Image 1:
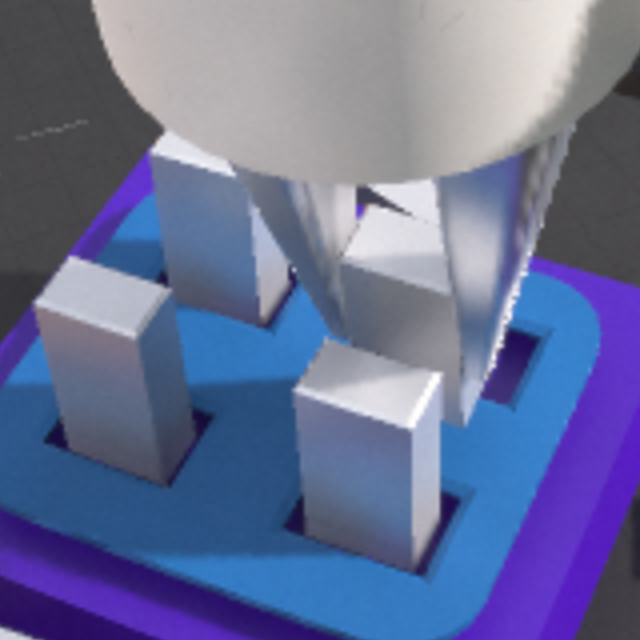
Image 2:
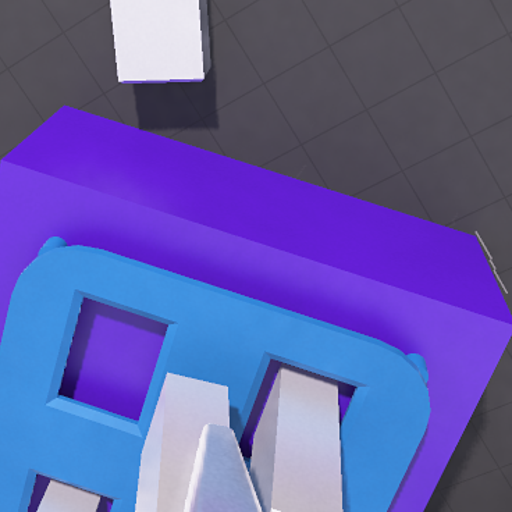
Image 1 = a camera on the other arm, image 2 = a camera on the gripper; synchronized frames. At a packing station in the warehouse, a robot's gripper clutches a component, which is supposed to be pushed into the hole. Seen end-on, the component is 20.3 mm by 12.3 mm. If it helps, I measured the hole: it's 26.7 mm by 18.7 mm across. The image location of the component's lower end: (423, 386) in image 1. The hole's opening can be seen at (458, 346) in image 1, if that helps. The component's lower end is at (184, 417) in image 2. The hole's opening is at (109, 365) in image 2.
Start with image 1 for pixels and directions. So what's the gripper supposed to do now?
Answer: Swing the component's tail end 3 deg right and 8 deg farther from the camera, pivoting on its tip. Move the component 6.4 mm right and 16.8 mm farther from the camera. Then slide it straight in.
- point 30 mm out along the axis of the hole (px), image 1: (461, 234)
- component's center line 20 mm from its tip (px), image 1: (418, 323)
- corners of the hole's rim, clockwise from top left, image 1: (412, 293), (542, 332), (507, 403), (374, 360)
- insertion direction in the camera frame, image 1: [-0.03, 0.69, 0.73]
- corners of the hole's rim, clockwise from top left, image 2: (81, 299), (167, 327), (136, 428), (55, 400)
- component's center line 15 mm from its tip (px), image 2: (181, 474)
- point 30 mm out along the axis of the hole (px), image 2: (65, 468)
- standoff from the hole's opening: 8.3 mm
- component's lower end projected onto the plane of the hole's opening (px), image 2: (190, 391)
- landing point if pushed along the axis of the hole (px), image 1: (423, 415)
